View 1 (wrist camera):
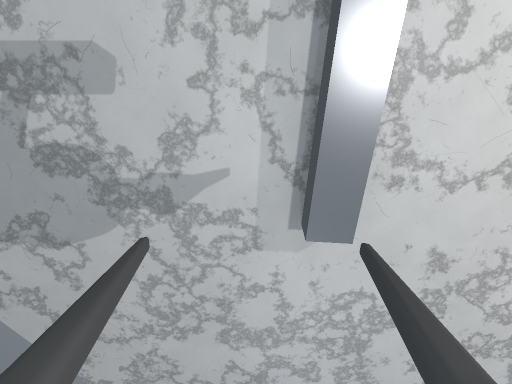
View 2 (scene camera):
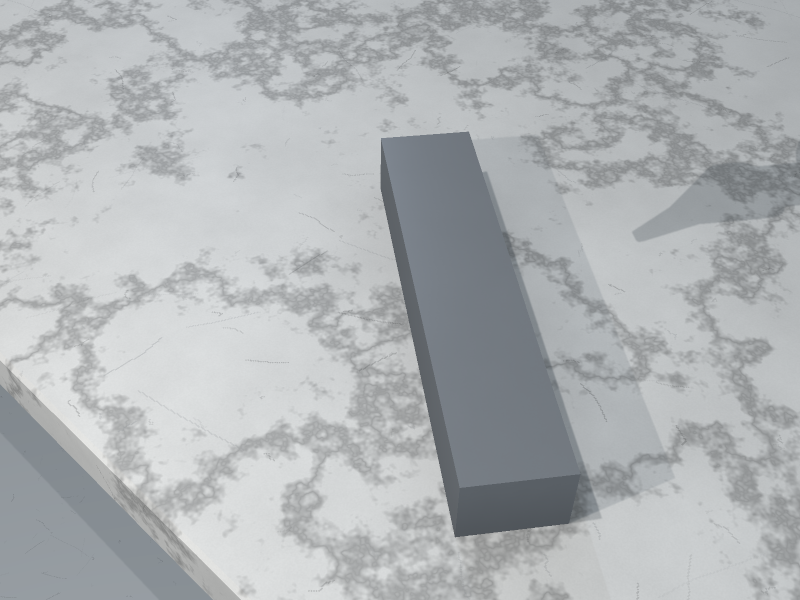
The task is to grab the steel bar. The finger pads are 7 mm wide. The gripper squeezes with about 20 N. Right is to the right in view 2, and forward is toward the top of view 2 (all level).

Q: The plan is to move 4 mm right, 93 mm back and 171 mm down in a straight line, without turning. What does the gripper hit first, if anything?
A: The steel bar
